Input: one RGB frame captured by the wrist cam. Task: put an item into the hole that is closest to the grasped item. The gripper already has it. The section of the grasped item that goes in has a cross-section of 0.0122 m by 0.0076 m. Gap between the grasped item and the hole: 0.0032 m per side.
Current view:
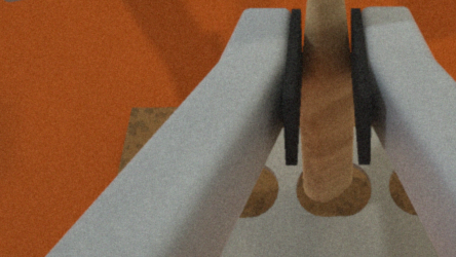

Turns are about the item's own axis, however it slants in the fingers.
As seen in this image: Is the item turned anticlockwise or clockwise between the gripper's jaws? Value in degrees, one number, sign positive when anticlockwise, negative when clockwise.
30

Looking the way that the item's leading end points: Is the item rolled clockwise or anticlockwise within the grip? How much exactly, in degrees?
anticlockwise, 30 deg
